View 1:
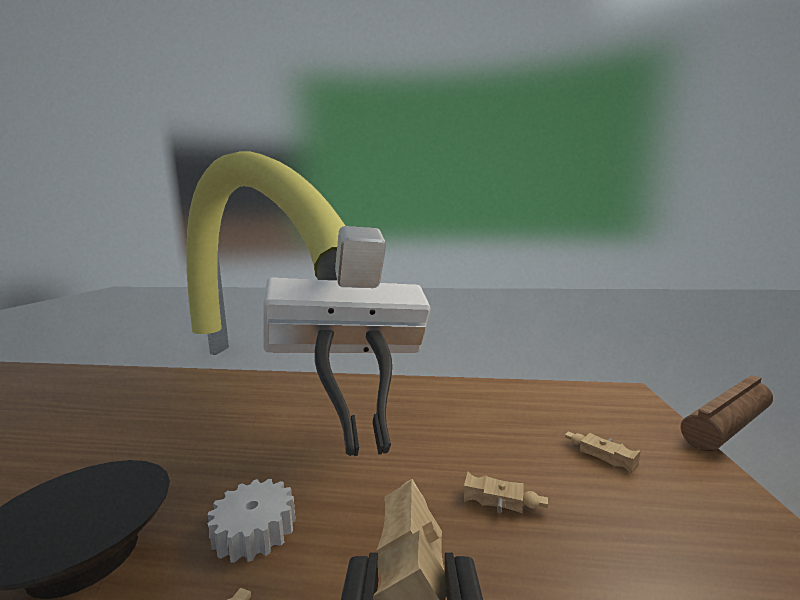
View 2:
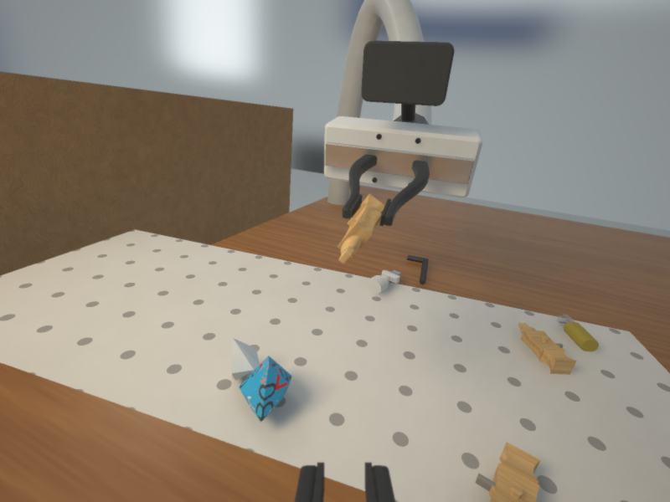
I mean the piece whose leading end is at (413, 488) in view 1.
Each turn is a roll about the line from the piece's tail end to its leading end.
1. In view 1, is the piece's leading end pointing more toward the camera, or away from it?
away
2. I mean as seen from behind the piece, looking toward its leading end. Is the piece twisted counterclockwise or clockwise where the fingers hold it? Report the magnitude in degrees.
31° counterclockwise
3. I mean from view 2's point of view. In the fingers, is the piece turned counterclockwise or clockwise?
clockwise
